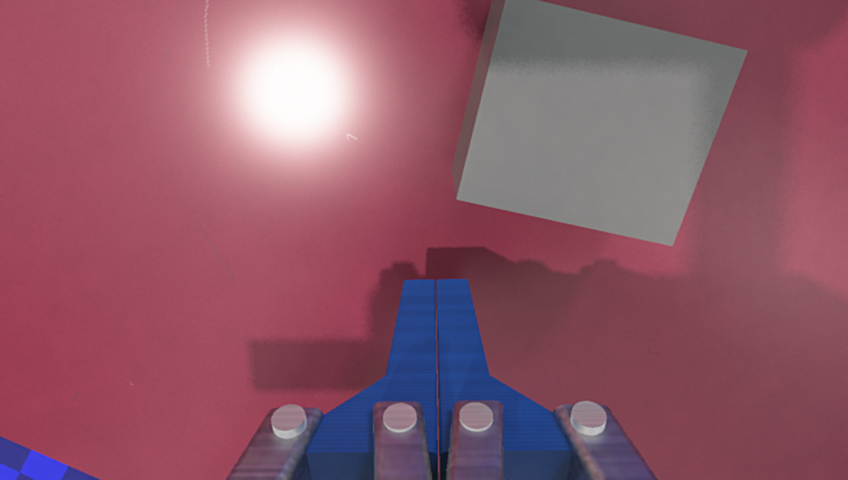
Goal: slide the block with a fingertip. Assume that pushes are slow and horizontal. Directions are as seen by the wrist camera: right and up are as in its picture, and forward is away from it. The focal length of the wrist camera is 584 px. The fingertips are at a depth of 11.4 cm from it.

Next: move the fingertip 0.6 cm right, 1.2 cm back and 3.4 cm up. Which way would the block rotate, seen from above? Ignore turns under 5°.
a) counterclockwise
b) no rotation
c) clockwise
c

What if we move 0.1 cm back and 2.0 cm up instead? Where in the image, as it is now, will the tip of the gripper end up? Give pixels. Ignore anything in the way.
[436, 207]
